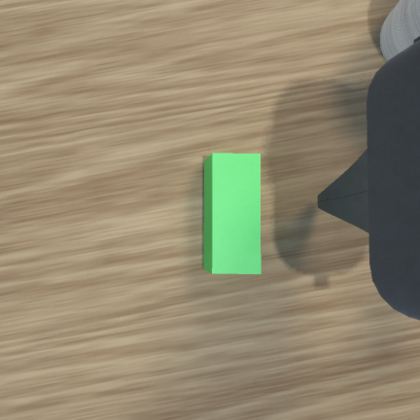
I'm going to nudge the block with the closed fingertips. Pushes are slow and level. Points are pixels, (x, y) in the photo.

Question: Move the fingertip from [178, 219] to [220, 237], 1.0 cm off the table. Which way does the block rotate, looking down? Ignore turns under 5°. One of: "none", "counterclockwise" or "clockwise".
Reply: counterclockwise
